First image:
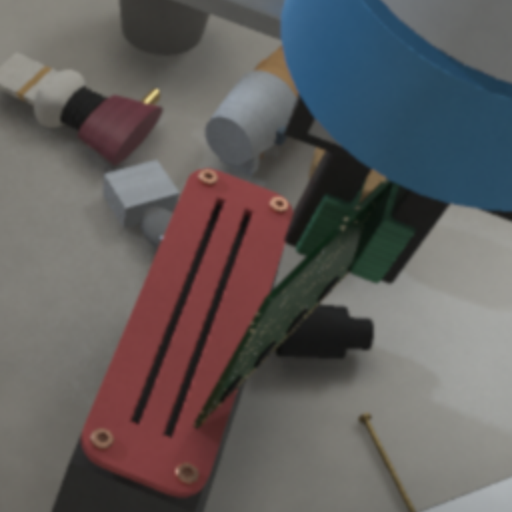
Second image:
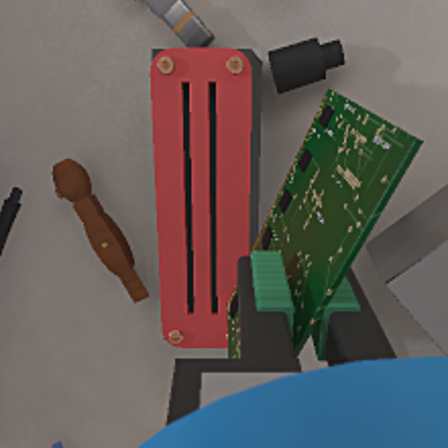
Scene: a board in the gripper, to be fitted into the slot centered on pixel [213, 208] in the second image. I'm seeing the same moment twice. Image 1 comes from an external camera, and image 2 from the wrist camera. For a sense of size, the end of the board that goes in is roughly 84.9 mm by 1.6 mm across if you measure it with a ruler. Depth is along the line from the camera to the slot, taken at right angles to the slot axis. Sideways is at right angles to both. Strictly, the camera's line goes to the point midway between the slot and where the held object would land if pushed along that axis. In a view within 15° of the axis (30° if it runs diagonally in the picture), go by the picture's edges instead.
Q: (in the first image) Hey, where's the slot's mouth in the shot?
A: (212, 314)

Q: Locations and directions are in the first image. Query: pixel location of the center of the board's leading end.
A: (292, 327)

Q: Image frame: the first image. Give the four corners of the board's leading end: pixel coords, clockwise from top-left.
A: (373, 240), (377, 244), (201, 424), (197, 420)

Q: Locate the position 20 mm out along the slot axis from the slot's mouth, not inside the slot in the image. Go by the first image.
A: (232, 269)

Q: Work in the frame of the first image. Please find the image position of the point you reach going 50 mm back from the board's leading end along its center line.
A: (354, 229)

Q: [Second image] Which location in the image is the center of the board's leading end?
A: (274, 207)

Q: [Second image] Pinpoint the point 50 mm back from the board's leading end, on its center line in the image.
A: (296, 282)

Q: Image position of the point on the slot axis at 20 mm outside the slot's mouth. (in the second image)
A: (211, 223)

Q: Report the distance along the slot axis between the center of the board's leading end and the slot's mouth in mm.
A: 5.3 mm

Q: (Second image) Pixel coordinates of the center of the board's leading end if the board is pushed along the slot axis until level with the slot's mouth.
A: (272, 203)

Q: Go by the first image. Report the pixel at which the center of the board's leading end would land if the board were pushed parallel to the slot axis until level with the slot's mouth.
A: (286, 338)

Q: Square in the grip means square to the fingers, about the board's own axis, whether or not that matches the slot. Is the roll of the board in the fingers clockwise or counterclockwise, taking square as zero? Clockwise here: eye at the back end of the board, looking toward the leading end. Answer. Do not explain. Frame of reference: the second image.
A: Clockwise

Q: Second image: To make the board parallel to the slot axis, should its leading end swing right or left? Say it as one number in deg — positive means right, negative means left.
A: +1

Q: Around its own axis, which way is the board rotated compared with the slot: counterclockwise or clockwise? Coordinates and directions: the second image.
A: Clockwise

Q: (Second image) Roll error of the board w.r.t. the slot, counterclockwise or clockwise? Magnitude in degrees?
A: Clockwise, 22°

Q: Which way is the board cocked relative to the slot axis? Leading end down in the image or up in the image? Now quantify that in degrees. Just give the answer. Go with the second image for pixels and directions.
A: Up, 8°
